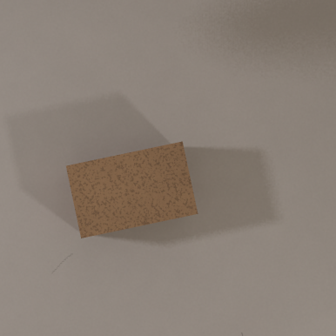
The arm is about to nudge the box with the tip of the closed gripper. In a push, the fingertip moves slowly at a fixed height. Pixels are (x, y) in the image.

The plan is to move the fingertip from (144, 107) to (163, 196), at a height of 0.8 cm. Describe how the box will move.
It slides, and turns clockwise by about 45° (seen from above).
